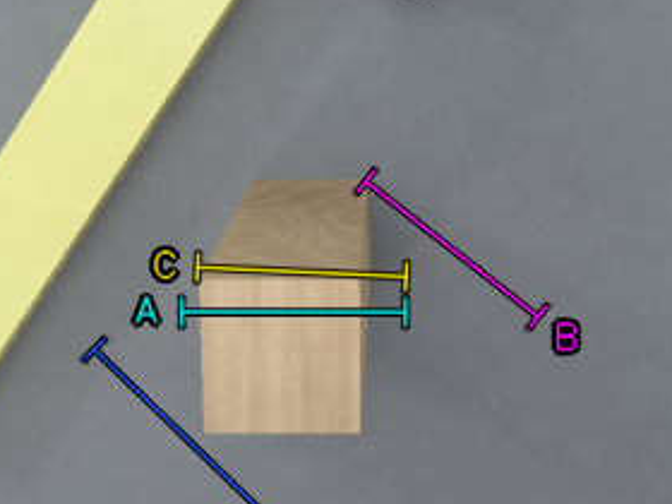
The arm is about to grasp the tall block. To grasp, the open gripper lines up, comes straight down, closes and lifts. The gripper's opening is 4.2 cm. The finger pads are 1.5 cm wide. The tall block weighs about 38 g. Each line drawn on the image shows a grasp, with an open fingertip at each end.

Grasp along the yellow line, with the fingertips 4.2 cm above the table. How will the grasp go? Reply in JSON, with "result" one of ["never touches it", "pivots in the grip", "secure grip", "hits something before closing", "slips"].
{"result": "secure grip"}
